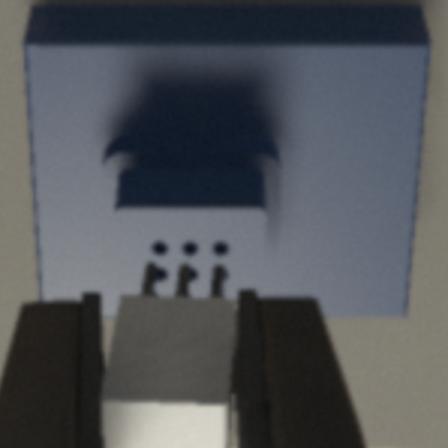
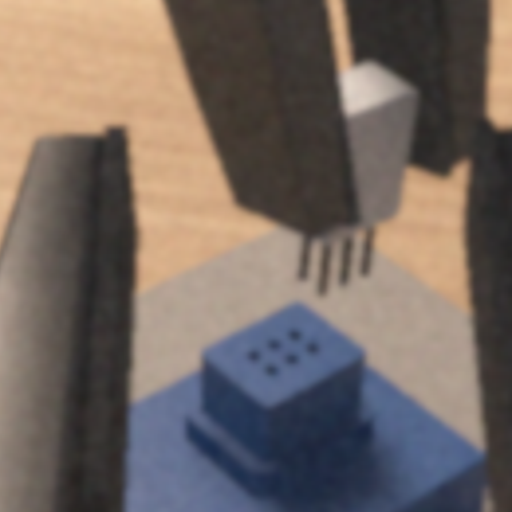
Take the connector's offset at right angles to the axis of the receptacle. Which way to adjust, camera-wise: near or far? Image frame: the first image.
Far.

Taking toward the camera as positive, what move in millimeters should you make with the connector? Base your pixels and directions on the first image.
-7.9 mm

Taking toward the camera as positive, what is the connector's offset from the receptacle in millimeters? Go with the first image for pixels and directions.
7.9 mm

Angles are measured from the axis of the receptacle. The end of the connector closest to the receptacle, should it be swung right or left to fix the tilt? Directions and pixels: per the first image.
It should be swung left.
